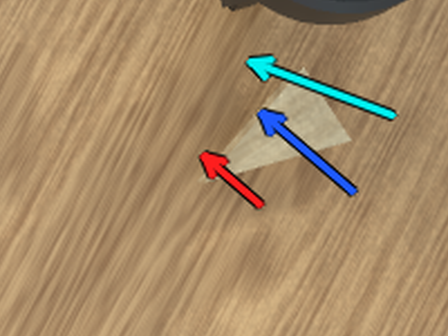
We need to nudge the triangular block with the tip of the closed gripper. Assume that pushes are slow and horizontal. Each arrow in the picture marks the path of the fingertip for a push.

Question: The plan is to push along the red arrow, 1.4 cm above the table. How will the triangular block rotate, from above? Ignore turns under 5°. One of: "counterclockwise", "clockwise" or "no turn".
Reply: clockwise
